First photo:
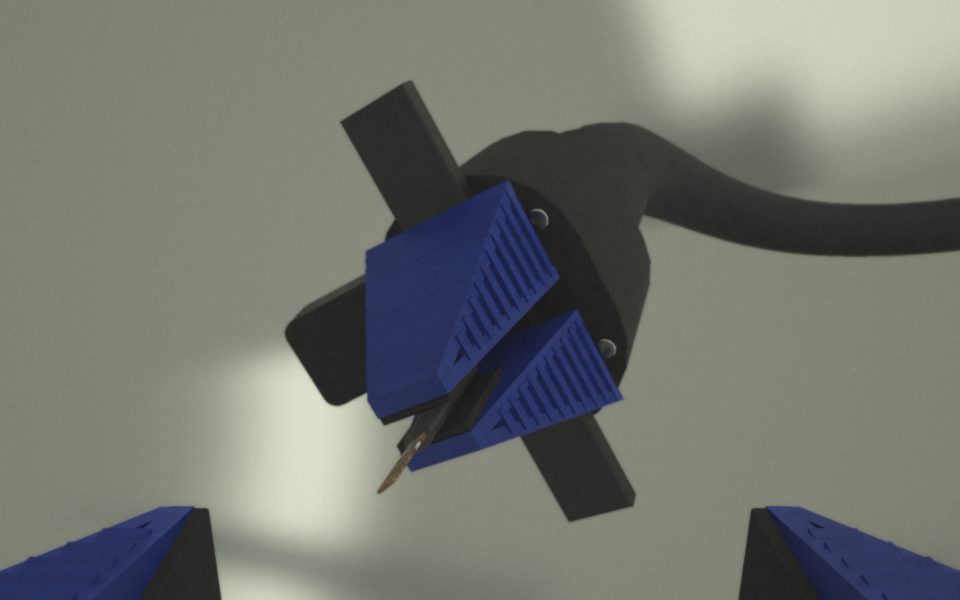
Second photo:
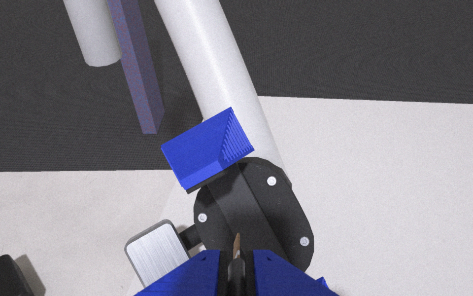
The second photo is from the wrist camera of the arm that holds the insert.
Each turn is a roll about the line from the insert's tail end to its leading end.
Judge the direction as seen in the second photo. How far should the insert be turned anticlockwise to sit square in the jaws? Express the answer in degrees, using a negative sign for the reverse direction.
17
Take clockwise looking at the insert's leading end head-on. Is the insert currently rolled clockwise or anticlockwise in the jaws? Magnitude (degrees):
Anticlockwise, 17°
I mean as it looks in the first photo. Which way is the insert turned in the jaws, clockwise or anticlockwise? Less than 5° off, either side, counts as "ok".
Anticlockwise
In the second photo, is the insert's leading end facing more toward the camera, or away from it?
Away
